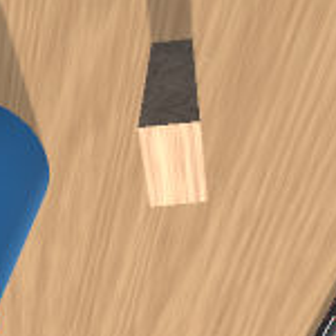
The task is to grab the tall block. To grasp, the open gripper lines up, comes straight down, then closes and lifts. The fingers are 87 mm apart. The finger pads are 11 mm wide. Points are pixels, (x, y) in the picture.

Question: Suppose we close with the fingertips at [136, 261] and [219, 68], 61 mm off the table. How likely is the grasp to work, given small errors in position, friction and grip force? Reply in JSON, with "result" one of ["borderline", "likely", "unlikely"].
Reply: {"result": "borderline"}
